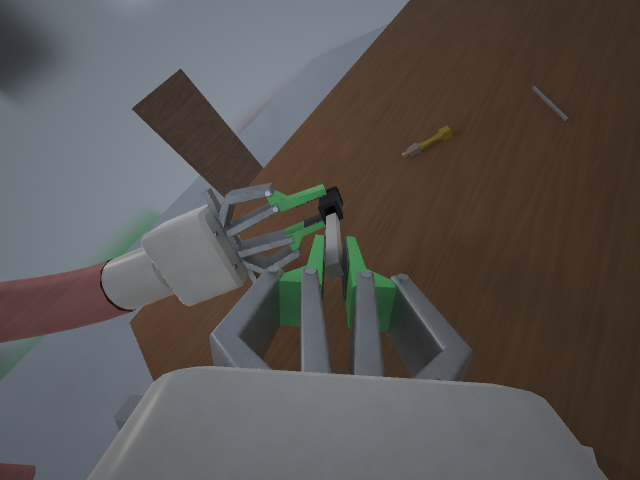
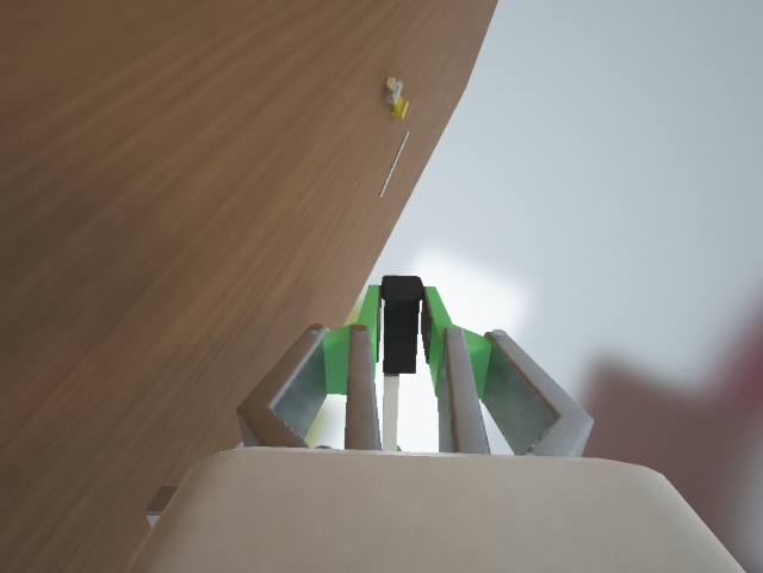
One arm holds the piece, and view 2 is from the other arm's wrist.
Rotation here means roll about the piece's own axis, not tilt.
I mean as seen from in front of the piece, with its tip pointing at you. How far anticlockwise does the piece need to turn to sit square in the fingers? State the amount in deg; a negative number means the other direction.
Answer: 25.0

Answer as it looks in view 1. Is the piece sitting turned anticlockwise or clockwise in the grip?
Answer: Anticlockwise
